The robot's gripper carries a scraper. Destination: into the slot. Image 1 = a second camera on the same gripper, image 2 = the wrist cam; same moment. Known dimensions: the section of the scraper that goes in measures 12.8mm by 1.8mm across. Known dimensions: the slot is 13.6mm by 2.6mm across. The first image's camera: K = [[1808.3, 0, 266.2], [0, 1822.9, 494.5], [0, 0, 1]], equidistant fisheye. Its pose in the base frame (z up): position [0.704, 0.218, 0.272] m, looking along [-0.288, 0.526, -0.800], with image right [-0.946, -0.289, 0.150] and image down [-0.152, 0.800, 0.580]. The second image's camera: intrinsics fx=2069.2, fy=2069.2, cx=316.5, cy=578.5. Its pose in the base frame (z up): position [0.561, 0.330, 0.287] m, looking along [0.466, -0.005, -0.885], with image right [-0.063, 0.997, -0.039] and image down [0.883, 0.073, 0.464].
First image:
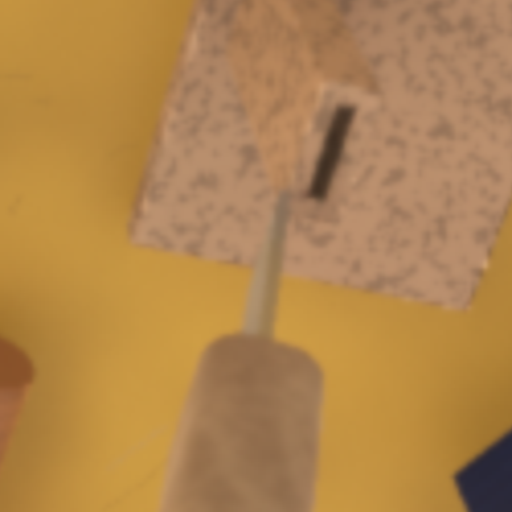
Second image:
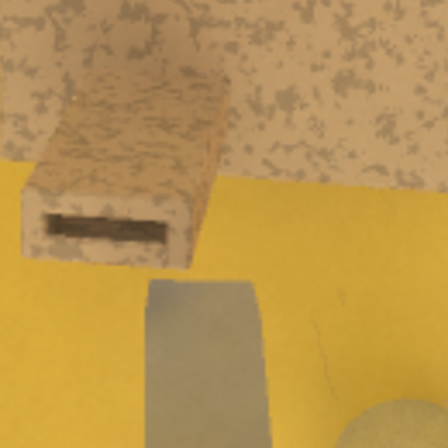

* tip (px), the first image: (271, 226)
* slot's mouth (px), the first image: (332, 154)
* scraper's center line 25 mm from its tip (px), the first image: (256, 334)
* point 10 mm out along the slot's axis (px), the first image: (346, 189)
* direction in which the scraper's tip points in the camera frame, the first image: [0.07, -0.63, 0.77]
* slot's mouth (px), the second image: (105, 230)
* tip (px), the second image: (200, 283)
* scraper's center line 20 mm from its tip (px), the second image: (205, 382)
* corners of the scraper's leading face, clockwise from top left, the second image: (149, 279), (251, 280), (251, 287), (149, 286)
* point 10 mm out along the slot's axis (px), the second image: (94, 259)
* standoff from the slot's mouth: 1 mm
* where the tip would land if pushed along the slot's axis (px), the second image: (201, 279)
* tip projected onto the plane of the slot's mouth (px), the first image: (270, 221)

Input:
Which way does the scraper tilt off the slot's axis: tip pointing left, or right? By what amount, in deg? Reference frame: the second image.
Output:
10° left

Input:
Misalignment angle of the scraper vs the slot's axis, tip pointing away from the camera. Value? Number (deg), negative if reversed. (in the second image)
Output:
-9

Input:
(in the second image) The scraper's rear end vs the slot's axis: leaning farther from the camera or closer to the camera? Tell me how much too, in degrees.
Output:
9° farther

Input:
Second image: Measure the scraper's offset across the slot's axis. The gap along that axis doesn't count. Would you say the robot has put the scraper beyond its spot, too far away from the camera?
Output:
Yes

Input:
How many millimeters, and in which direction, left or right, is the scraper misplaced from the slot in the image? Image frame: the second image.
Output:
12 mm, right

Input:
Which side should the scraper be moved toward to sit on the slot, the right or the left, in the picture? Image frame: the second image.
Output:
left

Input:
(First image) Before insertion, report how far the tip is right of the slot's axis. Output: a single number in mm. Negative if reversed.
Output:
-11

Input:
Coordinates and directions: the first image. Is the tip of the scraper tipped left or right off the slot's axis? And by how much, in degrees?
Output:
13° right
